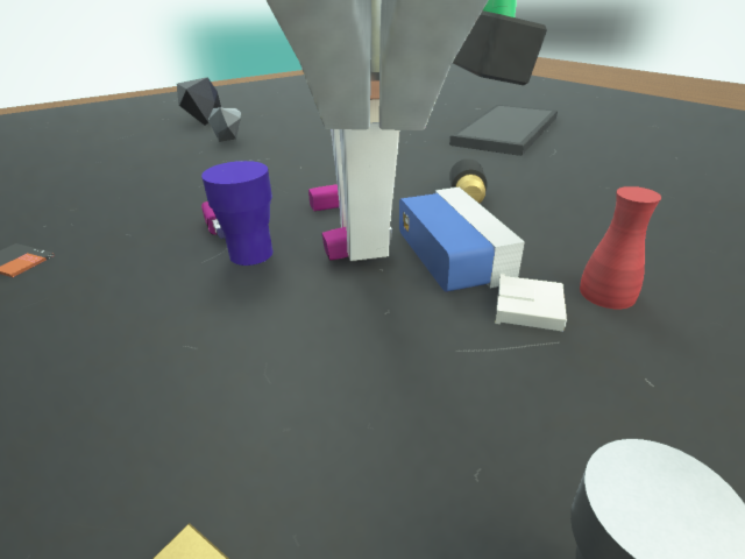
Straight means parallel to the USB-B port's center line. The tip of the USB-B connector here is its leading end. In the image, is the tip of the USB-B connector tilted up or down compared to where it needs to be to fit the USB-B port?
up

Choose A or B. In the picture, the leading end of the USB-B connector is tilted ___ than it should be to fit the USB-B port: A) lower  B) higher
B

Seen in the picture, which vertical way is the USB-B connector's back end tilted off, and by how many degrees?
Down, 4°

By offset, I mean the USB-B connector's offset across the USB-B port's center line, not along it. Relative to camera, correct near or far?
Far

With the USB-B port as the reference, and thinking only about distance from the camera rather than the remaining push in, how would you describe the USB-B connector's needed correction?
Further from the camera

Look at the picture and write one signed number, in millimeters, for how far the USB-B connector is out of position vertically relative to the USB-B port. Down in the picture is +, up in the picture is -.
+3.5 mm

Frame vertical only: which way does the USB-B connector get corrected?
Toward the top

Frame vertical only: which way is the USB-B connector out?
Toward the bottom
